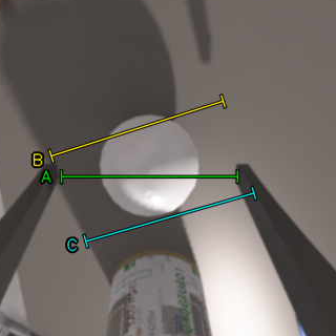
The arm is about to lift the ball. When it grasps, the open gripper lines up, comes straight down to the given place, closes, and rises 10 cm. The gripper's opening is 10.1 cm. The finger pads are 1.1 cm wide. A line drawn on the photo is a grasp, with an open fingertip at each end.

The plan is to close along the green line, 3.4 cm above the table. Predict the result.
It's held firmly, and lifts cleanly.
